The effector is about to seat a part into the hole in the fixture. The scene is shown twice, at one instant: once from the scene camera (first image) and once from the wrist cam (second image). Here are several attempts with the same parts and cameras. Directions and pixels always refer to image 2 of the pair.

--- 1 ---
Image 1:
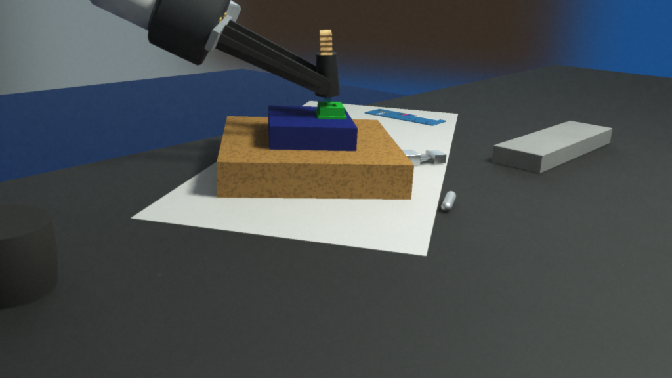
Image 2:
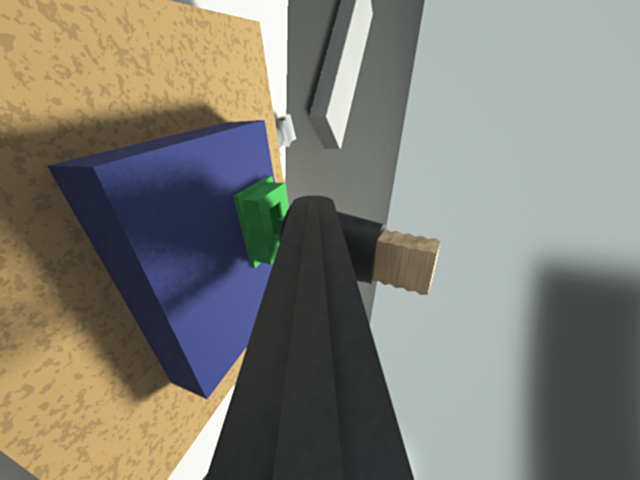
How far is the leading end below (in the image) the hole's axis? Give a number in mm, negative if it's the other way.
3.6

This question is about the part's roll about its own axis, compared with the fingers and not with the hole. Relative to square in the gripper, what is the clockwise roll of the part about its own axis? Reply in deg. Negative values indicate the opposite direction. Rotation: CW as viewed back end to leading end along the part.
0.0

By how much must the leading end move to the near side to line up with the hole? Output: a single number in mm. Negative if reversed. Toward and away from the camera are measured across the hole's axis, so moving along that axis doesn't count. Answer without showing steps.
-1.8

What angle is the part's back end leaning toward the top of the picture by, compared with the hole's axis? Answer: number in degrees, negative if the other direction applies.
-5.1

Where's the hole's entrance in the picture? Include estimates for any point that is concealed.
x=278, y=223

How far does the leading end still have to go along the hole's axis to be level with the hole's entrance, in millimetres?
3.7 mm

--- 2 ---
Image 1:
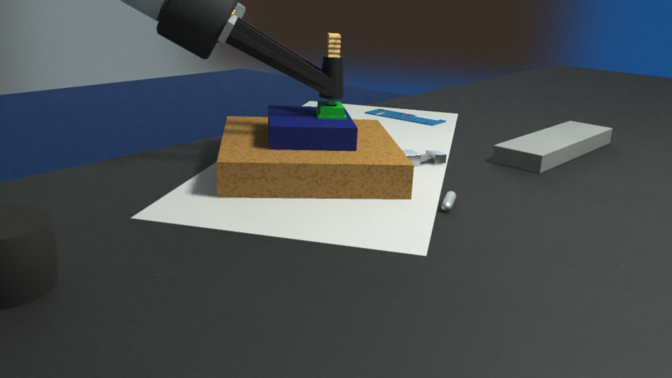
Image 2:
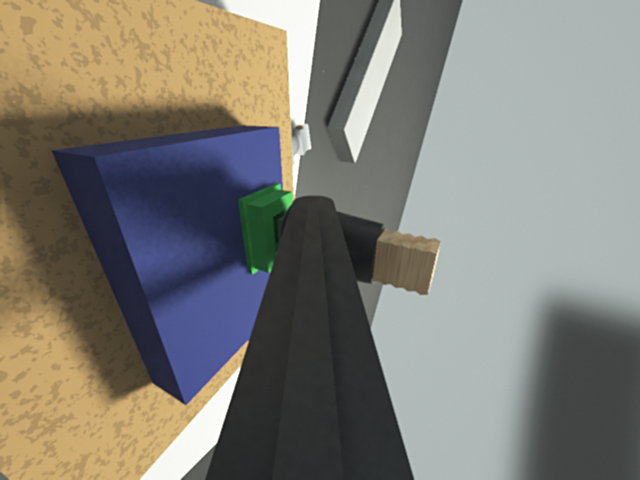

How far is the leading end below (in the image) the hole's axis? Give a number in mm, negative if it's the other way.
0.0

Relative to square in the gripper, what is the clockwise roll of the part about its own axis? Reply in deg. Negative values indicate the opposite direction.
0.0

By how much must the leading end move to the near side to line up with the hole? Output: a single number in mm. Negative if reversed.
0.0

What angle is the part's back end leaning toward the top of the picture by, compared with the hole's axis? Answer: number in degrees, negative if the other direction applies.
0.0

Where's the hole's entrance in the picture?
x=280, y=231

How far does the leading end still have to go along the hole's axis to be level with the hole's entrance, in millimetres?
0.8 mm

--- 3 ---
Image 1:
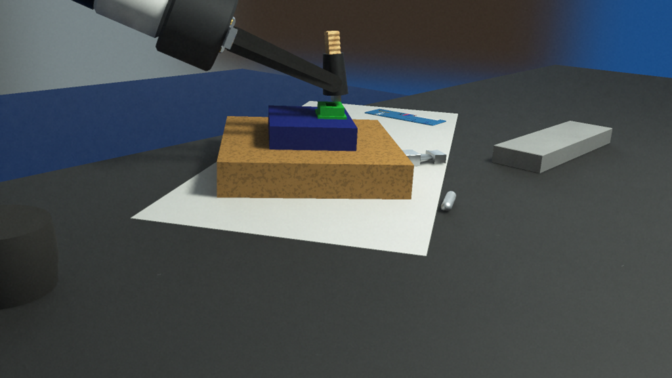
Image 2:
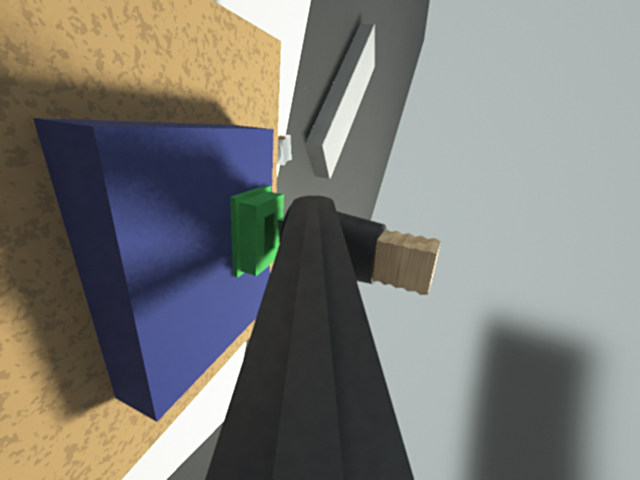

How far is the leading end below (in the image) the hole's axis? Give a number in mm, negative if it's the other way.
-2.0

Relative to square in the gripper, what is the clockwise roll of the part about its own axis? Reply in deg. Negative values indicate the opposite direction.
0.0

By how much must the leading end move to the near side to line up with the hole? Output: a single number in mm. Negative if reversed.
4.2

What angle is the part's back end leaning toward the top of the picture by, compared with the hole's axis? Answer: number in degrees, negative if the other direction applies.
0.2

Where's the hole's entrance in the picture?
x=270, y=234

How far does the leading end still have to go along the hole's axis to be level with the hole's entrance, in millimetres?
3.3 mm
